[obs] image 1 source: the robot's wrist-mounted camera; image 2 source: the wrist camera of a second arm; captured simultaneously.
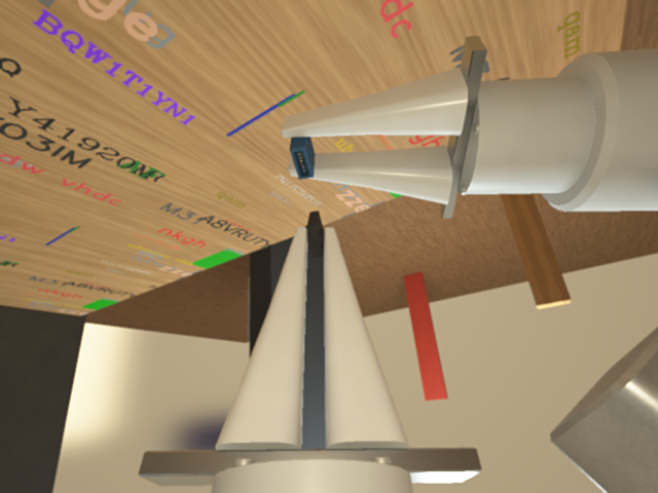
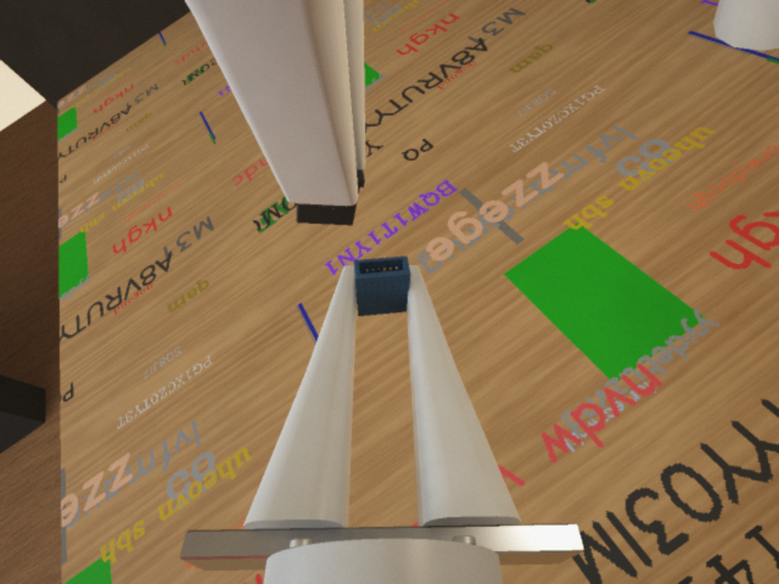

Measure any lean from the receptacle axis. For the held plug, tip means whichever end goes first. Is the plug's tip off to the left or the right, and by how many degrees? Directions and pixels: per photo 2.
The left, 10.8°

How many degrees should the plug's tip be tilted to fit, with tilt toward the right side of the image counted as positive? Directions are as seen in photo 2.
10.8°

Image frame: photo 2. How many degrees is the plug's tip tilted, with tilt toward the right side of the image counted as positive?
-10.8°

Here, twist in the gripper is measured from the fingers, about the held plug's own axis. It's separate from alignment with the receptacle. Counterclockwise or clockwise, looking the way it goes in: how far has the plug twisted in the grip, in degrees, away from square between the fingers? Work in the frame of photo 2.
counterclockwise, 14.0 degrees

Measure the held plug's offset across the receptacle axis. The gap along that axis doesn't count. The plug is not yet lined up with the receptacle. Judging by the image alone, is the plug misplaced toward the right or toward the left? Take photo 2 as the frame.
Toward the left

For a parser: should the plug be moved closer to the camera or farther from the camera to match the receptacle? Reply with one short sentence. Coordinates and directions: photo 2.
It should be moved farther from the camera.

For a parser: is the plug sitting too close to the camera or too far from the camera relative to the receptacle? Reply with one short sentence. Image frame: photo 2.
It is too close to the camera.
